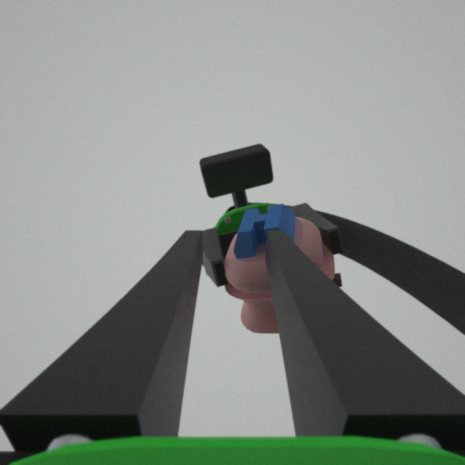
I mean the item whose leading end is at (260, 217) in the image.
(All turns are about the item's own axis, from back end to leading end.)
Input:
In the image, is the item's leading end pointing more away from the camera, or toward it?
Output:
Toward
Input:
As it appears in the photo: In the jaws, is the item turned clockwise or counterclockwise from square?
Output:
Clockwise
